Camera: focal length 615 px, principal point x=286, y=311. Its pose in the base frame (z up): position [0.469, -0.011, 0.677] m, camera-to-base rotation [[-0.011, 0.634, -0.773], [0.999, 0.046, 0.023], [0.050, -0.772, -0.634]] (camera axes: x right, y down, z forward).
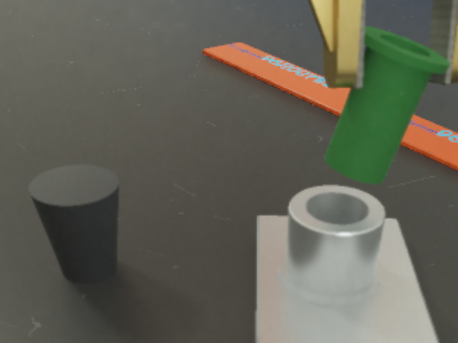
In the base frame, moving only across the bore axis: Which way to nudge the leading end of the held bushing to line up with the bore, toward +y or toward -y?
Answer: -y
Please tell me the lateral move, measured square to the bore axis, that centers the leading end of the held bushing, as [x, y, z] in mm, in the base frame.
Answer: [3.1, -3.6, 0.0]
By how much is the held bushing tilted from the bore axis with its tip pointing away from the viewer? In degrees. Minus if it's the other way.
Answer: -6
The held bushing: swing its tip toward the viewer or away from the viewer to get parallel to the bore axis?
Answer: away
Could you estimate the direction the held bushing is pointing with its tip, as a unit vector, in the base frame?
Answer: [0.07, -0.26, -0.96]
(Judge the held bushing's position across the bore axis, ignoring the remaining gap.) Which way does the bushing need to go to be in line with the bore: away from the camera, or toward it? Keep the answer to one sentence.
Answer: It needs to go toward the camera.
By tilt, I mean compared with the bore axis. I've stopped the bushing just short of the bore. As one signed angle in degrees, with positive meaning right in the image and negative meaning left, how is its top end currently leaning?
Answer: 15°
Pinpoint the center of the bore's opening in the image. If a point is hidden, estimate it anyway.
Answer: x=337, y=207
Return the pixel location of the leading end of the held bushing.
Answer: x=354, y=168
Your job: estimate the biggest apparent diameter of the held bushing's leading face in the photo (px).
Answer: 64
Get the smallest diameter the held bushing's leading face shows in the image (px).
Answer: 21
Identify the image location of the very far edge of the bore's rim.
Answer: x=339, y=192
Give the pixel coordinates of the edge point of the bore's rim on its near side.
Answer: x=335, y=224
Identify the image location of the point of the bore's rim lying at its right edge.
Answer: x=369, y=211
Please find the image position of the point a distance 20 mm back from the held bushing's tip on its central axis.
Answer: x=385, y=93
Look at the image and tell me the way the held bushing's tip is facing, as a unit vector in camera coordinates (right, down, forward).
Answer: [-0.31, 0.77, 0.55]
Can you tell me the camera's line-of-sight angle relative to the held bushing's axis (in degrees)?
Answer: 71
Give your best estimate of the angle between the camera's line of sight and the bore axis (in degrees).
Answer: 61
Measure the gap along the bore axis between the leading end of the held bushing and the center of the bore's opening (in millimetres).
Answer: 10.2
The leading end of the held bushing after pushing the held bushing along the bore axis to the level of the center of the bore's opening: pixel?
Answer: x=349, y=202
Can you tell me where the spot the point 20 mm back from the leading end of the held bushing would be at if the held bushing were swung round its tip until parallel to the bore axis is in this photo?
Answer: x=364, y=91
